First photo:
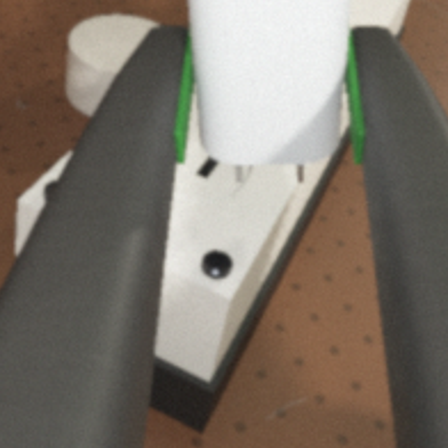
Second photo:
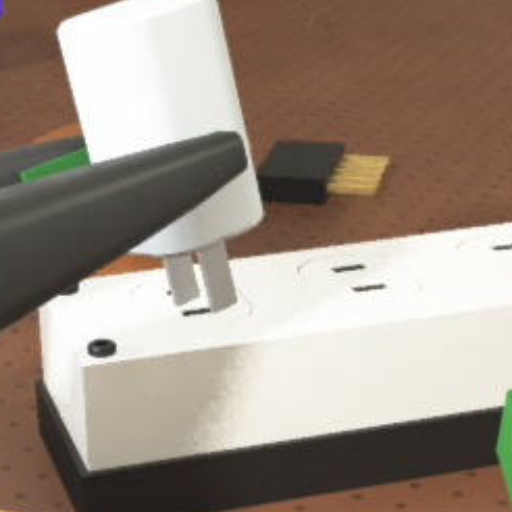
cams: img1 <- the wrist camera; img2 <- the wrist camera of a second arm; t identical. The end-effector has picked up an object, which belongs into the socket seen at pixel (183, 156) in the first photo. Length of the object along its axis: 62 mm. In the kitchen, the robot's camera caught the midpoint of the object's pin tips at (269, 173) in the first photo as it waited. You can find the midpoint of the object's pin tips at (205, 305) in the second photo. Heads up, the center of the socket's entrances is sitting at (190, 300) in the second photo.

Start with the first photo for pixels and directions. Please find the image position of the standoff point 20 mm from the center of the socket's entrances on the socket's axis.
(196, 83)
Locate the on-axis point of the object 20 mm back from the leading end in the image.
(269, 101)
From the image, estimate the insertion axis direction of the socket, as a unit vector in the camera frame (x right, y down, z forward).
[-0.20, 0.84, 0.51]
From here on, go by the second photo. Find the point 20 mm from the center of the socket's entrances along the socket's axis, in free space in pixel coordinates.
(189, 215)
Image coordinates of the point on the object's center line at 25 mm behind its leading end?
(178, 190)
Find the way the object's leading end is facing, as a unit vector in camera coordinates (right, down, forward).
[0.24, 0.90, 0.36]
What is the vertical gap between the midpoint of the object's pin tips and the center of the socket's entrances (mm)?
8
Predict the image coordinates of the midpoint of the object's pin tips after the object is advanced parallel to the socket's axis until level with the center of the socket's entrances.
(206, 338)
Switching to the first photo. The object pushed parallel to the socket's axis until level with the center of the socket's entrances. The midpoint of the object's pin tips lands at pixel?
(262, 199)
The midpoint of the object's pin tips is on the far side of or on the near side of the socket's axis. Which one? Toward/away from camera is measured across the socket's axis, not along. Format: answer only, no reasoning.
Near side
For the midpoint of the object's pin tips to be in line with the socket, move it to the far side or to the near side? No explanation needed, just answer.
Far side
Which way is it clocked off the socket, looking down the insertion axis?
Counterclockwise
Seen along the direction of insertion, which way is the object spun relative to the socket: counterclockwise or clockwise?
It's spun counterclockwise.
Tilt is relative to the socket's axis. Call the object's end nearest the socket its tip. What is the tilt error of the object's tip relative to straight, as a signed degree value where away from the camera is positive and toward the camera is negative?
+7°
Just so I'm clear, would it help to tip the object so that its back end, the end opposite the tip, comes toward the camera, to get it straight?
No
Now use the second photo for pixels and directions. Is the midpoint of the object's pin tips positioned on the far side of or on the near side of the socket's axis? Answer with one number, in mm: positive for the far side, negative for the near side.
-21
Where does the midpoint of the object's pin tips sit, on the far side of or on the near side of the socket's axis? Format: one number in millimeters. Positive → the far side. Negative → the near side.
-21
